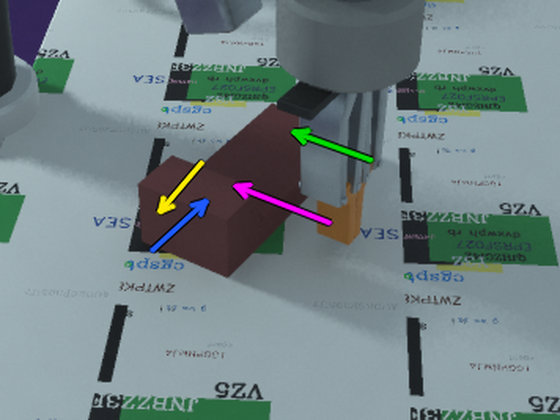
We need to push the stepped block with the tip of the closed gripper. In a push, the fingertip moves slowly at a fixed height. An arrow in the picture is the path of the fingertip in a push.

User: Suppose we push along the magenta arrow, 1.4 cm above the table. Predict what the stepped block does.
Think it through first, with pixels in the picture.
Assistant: The push goes from [329, 222] to [236, 186].
In the picture, it goes mostly left.
The center of mass is at [239, 188].
The push's line passes through the center of mass.
Pushing left, through the center of mass, slides it with almost no turn.
Answer: It slides along with almost no turn.
